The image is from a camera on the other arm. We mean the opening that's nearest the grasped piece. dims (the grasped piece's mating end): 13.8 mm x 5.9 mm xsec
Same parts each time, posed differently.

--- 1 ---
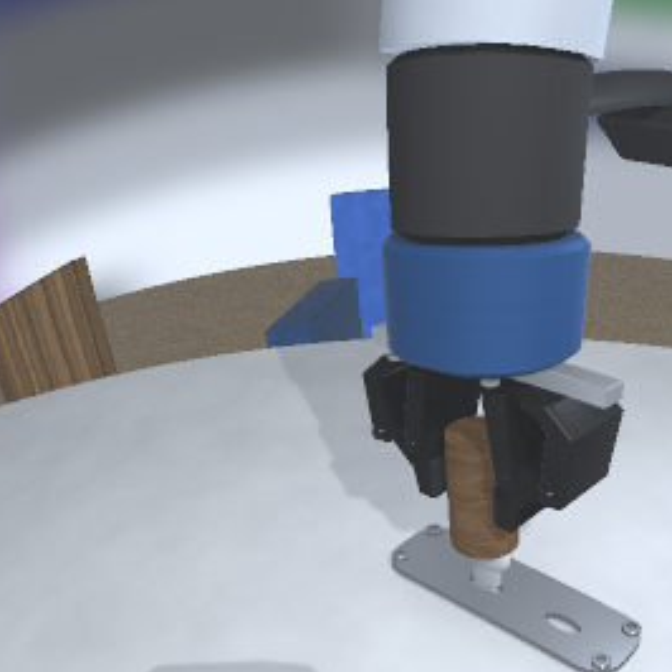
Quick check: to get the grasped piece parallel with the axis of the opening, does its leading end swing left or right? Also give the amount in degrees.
0 degrees
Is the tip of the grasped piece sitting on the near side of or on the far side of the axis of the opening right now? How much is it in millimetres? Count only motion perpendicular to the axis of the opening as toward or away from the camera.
0.0 mm

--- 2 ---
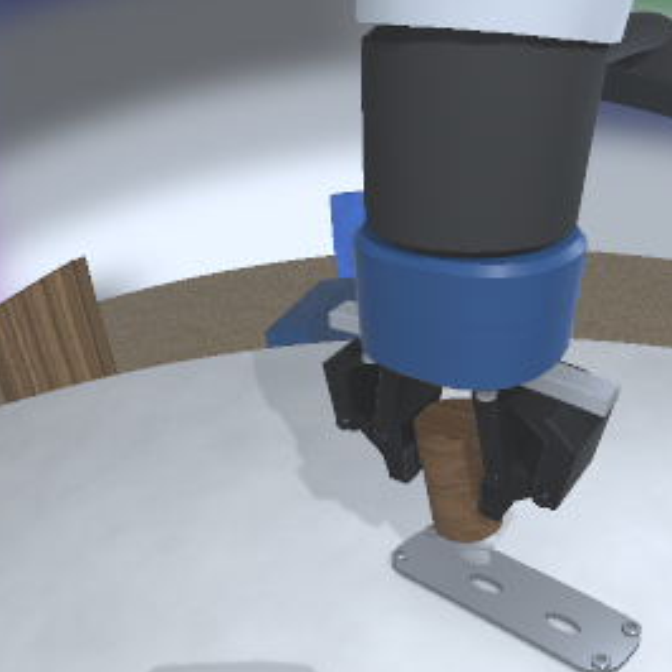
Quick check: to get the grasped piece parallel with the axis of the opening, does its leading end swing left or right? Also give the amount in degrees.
left, 4 degrees
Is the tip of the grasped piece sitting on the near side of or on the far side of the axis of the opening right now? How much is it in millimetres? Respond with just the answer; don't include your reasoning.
far side, 3.6 mm

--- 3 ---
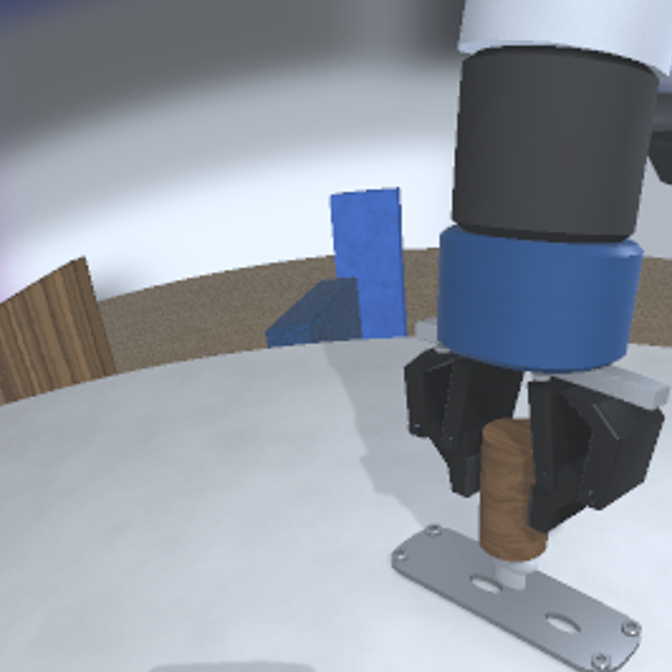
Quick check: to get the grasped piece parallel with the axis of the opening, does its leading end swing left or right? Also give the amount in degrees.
right, 3 degrees
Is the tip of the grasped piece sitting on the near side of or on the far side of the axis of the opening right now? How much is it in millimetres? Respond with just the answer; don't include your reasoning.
near side, 1.2 mm

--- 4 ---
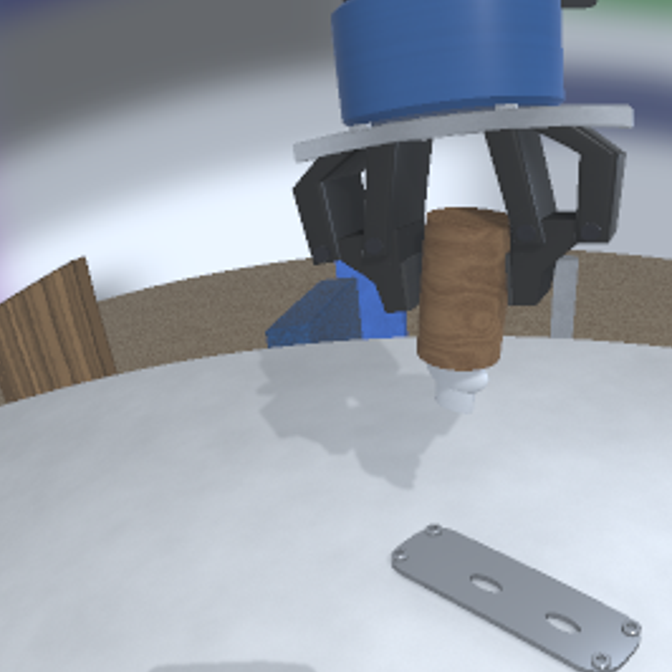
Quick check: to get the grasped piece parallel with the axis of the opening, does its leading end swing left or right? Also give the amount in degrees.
right, 6 degrees
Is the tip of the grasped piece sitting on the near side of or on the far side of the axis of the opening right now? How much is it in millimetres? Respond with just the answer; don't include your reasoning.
far side, 4.6 mm

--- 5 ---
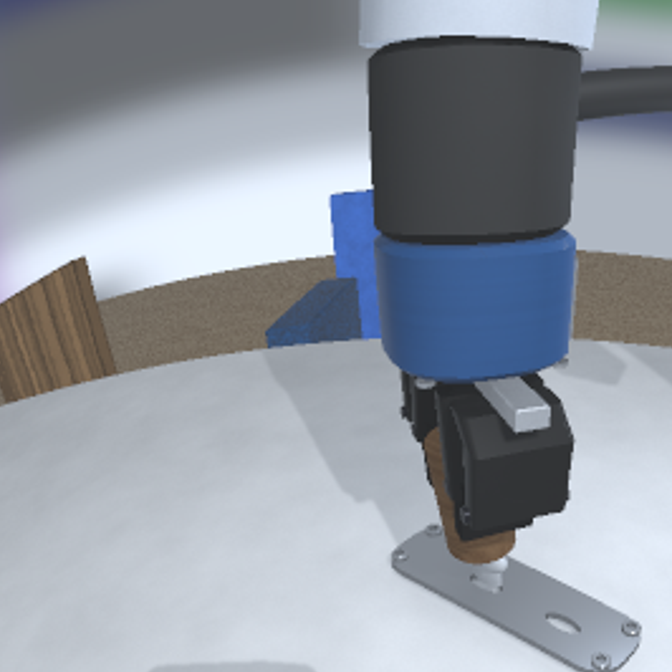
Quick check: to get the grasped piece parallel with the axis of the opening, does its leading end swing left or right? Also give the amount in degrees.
left, 6 degrees
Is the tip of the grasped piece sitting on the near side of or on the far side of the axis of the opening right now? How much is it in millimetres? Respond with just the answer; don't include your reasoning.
near side, 1.9 mm

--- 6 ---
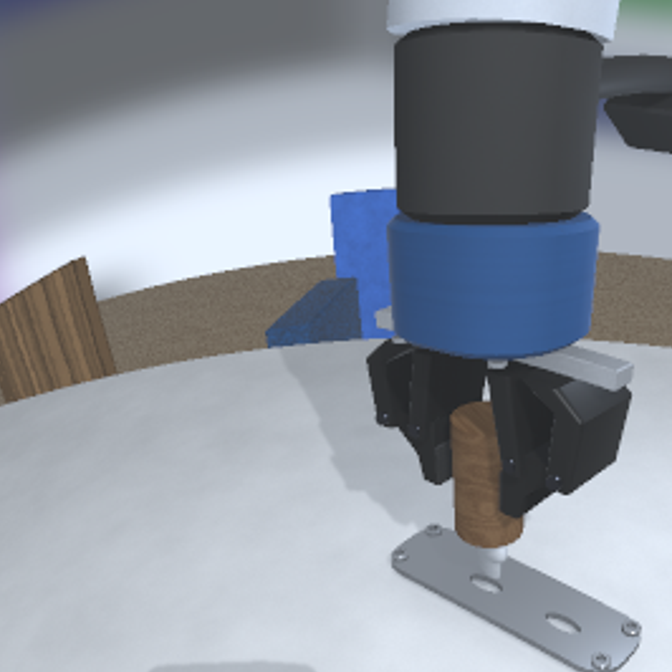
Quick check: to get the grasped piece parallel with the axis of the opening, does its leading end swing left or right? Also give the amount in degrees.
right, 1 degree
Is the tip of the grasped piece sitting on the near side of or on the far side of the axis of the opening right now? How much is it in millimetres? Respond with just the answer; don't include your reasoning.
near side, 0.6 mm

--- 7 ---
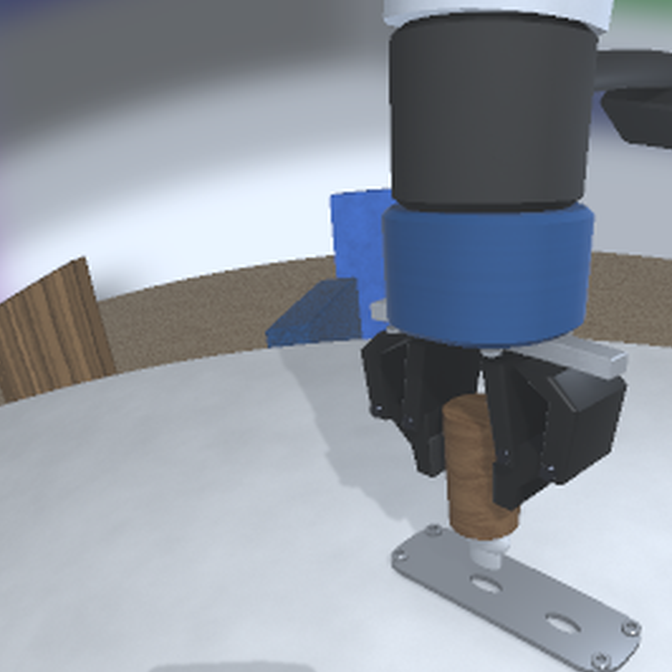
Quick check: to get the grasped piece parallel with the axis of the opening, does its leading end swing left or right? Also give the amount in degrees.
0 degrees
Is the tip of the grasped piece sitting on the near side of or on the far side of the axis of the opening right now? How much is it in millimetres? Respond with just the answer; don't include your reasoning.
0.0 mm

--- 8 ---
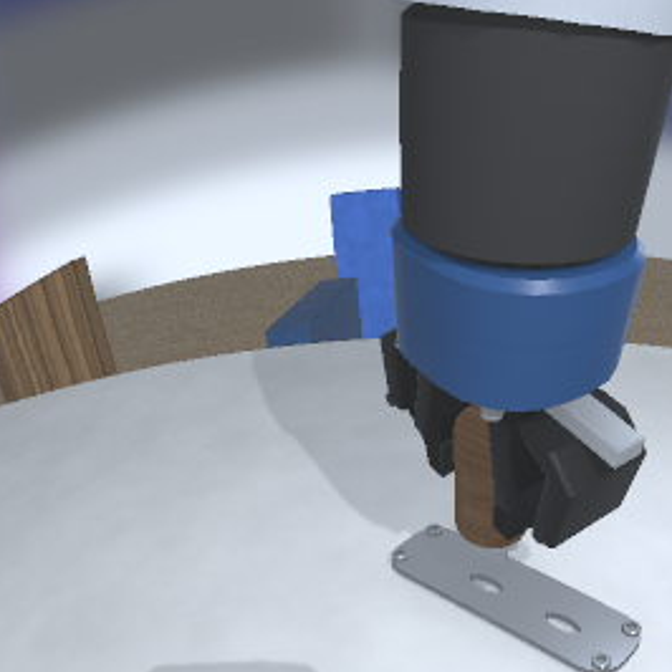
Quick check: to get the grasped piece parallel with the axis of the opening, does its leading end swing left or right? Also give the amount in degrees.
right, 2 degrees
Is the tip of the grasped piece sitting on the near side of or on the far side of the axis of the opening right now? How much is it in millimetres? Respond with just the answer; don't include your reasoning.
near side, 0.9 mm
